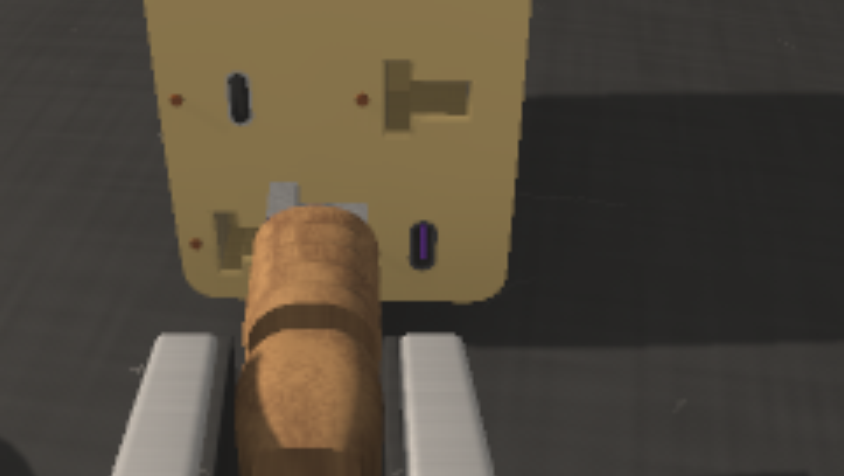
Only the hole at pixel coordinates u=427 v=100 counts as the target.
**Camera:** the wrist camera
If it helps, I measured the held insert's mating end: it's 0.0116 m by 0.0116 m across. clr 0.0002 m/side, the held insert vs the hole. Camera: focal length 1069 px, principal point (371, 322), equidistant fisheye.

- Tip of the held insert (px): (319, 219)
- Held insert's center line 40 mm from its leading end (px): (308, 461)
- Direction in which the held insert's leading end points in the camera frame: [-0.01, -0.64, 0.77]
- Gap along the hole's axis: 30.1 mm
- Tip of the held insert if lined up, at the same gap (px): (429, 227)
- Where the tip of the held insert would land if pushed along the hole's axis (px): (334, 93)
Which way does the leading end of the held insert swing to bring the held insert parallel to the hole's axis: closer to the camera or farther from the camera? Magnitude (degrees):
Closer, 3.5°
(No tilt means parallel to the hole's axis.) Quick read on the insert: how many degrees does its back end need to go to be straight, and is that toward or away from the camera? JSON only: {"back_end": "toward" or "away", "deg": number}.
{"back_end": "away", "deg": 3.5}
